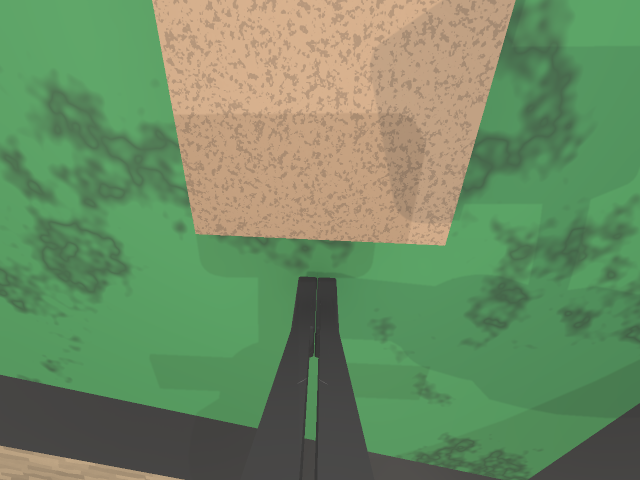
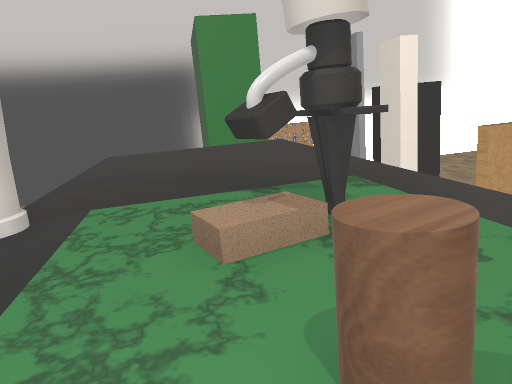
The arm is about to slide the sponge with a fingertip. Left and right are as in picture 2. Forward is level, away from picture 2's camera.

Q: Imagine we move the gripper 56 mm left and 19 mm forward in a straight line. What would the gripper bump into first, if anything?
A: The sponge
